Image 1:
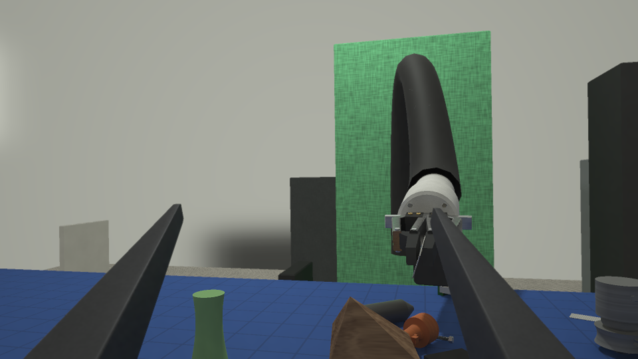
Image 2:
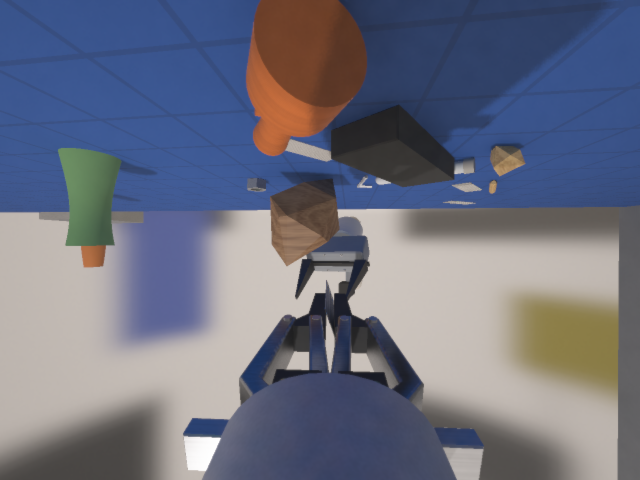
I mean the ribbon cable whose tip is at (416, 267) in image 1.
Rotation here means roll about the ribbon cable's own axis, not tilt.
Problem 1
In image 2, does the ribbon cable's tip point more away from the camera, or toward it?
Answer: away
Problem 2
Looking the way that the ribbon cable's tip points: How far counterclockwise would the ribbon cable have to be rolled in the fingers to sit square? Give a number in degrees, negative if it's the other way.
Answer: -18
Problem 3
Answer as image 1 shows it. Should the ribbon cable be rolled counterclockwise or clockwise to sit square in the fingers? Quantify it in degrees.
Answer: counterclockwise, 18 degrees
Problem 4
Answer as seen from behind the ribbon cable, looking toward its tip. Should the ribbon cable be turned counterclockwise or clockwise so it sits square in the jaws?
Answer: clockwise
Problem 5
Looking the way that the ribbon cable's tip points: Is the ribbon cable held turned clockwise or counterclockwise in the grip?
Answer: counterclockwise
